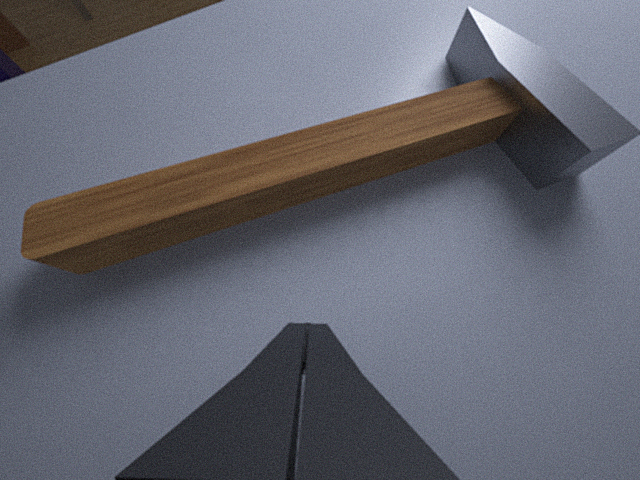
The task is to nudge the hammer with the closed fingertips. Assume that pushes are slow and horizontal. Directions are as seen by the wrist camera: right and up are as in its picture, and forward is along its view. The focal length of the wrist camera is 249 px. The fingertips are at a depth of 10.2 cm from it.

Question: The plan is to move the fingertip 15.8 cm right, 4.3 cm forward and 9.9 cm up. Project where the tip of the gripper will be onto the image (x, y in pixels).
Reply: (582, 132)

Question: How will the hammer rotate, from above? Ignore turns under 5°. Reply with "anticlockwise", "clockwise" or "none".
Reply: anticlockwise

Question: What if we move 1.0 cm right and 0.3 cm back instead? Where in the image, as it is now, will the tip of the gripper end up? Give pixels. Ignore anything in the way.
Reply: (332, 331)

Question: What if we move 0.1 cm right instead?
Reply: (309, 328)

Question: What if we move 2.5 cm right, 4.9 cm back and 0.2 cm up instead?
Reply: (412, 402)

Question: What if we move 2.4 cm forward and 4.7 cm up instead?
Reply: (310, 218)

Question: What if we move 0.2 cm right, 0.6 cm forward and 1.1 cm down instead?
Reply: (312, 349)
